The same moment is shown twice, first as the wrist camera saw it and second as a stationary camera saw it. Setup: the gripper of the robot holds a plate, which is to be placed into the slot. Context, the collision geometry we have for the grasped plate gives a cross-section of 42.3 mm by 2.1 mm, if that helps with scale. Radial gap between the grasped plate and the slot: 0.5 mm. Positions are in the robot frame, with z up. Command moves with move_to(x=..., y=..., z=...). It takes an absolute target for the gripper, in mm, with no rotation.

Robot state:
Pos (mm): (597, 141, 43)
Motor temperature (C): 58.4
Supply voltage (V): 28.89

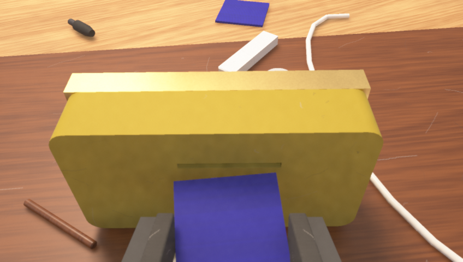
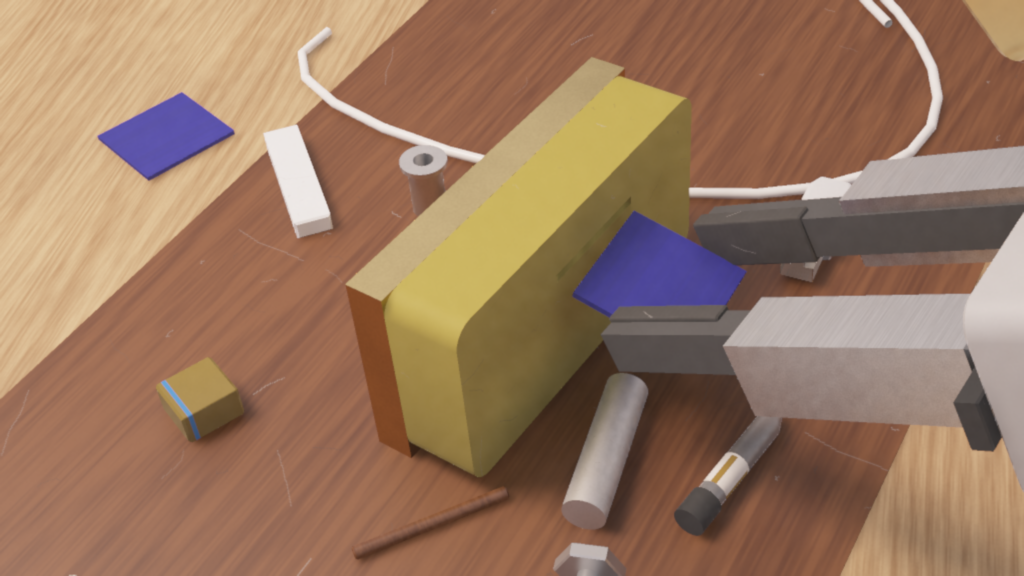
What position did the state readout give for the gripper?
(597, 141, 43)
